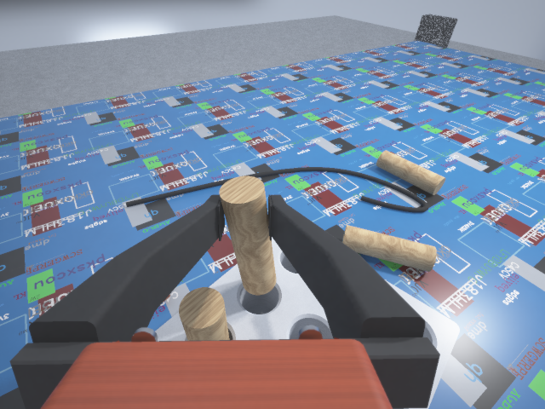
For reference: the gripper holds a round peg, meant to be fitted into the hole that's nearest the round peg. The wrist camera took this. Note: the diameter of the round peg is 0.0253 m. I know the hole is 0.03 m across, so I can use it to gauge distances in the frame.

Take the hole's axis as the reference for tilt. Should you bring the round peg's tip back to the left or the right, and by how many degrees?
The left, 7°
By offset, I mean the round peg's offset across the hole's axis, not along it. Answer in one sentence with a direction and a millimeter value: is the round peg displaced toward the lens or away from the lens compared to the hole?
It is displaced 5.2 mm away from the lens.
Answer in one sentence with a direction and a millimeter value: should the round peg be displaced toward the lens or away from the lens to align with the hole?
It should be displaced 5.2 mm toward the lens.
